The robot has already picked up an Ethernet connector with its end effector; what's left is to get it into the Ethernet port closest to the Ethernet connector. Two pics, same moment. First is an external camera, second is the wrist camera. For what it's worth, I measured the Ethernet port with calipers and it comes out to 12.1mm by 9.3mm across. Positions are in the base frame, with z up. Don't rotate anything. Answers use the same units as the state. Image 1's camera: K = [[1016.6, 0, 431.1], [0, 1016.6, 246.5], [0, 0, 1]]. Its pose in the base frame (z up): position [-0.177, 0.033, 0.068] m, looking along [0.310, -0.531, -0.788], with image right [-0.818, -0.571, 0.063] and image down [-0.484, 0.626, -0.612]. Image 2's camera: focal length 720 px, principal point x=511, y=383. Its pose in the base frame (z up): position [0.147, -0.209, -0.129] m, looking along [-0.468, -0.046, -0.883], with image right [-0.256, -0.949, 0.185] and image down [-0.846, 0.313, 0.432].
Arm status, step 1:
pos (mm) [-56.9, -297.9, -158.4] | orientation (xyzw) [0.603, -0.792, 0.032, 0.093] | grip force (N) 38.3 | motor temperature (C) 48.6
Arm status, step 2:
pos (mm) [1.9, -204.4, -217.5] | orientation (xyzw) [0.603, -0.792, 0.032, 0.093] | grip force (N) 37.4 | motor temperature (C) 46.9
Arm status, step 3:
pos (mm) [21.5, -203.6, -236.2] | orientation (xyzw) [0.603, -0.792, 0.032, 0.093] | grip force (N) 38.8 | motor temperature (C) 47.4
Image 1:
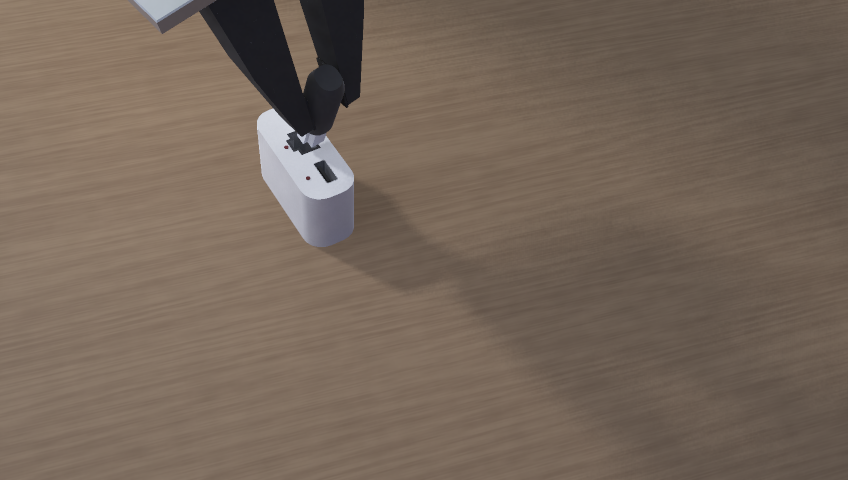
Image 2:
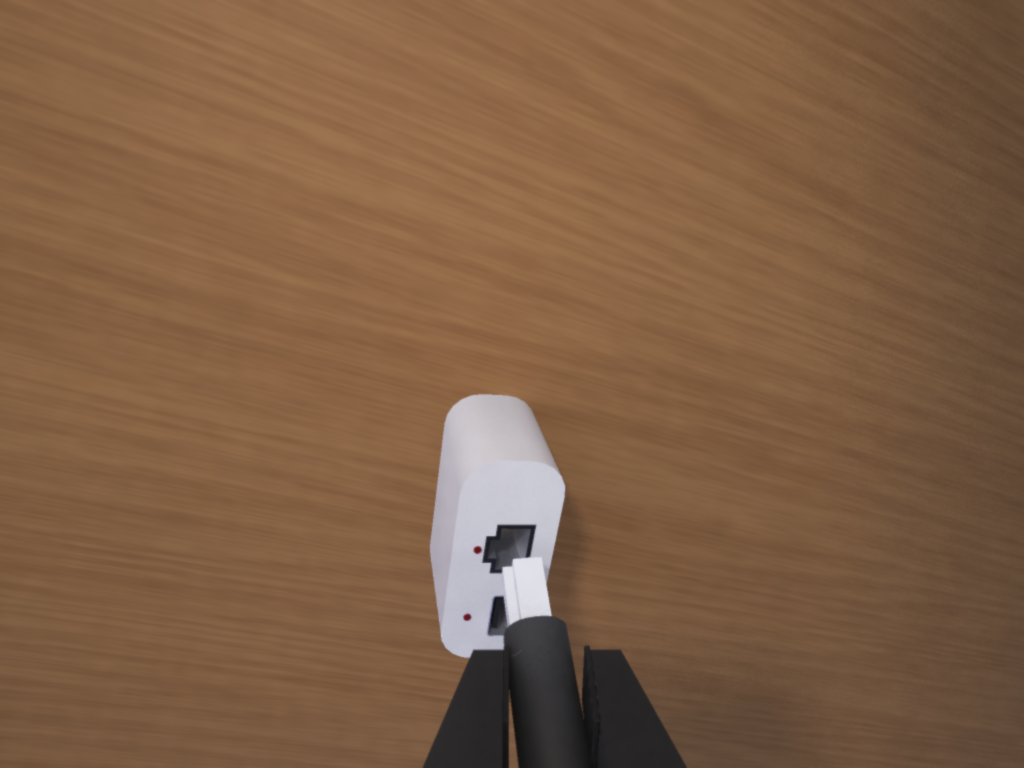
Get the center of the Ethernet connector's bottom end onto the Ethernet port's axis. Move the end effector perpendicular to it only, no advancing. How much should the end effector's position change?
[2.9, 1.4, 0.0]
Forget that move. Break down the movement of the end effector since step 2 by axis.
[19.6, 0.8, -18.7]
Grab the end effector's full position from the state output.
[21.5, -203.6, -236.2]
